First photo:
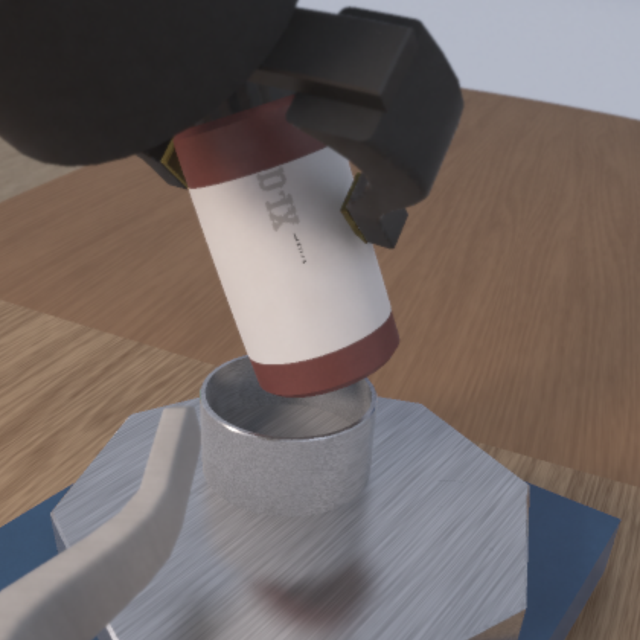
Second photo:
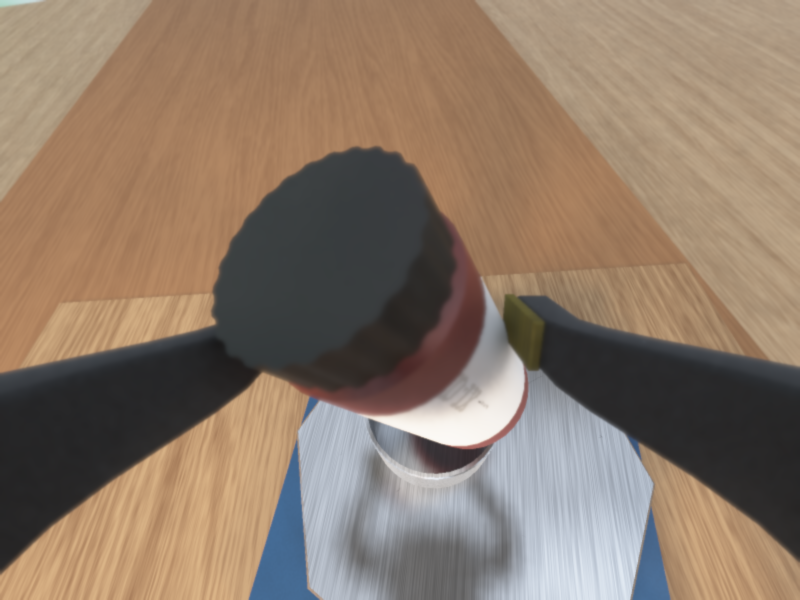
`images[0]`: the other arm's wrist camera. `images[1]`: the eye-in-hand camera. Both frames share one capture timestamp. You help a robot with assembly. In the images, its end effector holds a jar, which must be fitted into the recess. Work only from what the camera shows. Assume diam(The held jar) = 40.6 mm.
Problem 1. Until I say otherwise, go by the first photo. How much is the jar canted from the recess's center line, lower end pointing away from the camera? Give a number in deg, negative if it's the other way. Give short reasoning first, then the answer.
If it were straight, the jar would be seen about 62° from end-on
It's seen about 68° from end-on
Its upper end leans 68 - 62 = 6° farther from the camera, so its lower end points closer to the camera
Final answer: -6
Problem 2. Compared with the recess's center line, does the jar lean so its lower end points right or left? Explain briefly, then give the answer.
Lower end at (330, 364)
50 mm back along its center line: (273, 191)
If it were straight, that would be at (344, 187)
The difference has a component of 70.3 px left
At about 3.95 px/mm, that's 70.3 / 3.95 = 17.8 mm
Its upper end leans asin(17.8 / 50) = 21° that way, so its lower end points right
Final answer: right
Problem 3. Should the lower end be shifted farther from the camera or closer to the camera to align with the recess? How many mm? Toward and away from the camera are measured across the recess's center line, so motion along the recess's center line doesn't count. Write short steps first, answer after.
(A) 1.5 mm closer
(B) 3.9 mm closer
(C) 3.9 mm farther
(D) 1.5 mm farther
The first photo: lower end at (330, 364), recess at (288, 391)
The second photo: lower end at (466, 385), recess at (431, 401)
Let g be the gap along the axis, d the offset away from the first photo's camera, and s the offset to the right in the first photo
s ≈ 11.4 mm
In the first photo it looks 7.7 mm out along the axis: 0.87 g + 0.5 d - 0.01 s = 7.7
In the second photo it looks 5.6 mm out along the axis: 0.31 g + 0.83 d + 0.47 s = 5.6
Solving: g = 11.2 mm, d = -3.9 mm
Final answer: C
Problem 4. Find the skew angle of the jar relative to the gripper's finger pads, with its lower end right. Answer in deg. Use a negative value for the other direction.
25
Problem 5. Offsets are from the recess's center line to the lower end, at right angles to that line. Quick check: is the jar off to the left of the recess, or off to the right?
It's off to the right.
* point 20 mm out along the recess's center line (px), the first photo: (291, 327)
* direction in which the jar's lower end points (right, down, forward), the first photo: [0.25, 0.87, 0.43]
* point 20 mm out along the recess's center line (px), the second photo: (431, 381)
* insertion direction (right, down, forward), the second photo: [0.08, 0.56, 0.82]
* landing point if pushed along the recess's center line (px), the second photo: (464, 396)
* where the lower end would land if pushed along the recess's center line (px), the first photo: (328, 400)
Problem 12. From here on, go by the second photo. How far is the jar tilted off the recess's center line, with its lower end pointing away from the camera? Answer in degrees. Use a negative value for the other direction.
9
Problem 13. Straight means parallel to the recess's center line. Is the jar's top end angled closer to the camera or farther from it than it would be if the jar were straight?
It's angled closer to the camera.
